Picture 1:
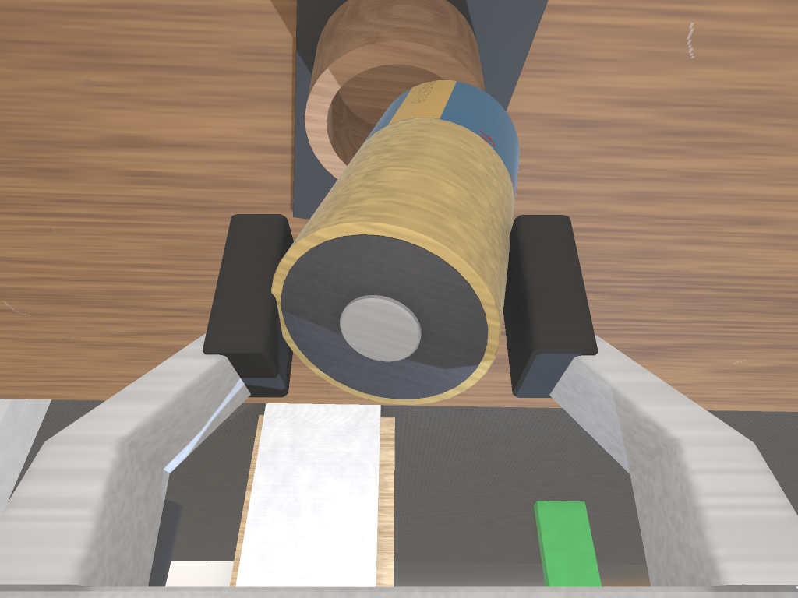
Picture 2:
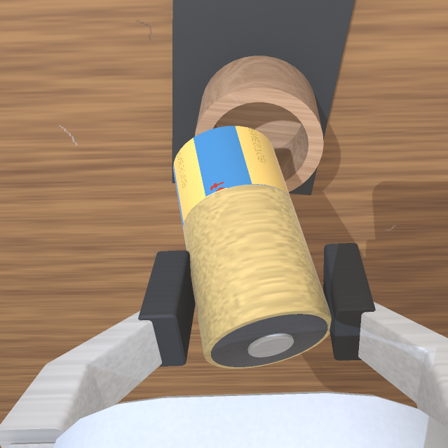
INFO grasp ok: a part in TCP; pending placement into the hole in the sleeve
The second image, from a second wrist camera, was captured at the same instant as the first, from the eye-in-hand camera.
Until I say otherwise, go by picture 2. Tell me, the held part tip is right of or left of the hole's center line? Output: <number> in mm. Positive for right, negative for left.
-11.1
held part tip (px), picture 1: [445, 154]
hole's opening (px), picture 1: [397, 130]
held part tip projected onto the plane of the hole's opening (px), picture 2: [225, 148]
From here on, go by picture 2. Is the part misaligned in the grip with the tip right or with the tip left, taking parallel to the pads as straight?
left
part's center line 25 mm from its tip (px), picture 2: [240, 225]
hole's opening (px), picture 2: [258, 147]
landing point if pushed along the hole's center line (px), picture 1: [443, 131]
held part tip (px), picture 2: [224, 163]
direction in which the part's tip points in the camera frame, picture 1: [0.21, -0.60, 0.77]
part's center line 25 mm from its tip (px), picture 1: [426, 205]
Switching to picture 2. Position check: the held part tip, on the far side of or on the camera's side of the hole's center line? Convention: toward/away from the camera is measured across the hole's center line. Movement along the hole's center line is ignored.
far side
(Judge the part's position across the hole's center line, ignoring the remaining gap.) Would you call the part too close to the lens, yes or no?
No
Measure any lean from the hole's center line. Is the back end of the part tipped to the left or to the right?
right
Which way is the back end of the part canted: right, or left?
It's canted right.
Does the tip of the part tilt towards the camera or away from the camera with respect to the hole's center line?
towards
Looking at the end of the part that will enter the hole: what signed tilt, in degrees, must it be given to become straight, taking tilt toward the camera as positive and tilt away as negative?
-14°
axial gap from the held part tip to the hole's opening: 8.7 mm
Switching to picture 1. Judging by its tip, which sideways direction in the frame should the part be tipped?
Left
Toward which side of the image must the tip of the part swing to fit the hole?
Left
